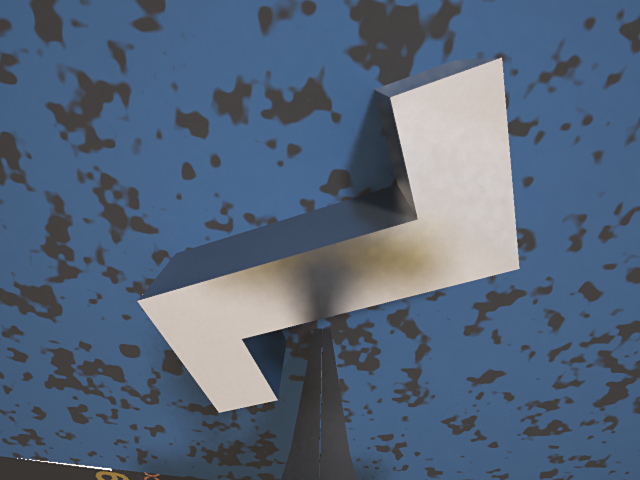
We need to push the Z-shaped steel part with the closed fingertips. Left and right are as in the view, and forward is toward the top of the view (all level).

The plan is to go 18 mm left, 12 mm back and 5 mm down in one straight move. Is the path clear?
No.
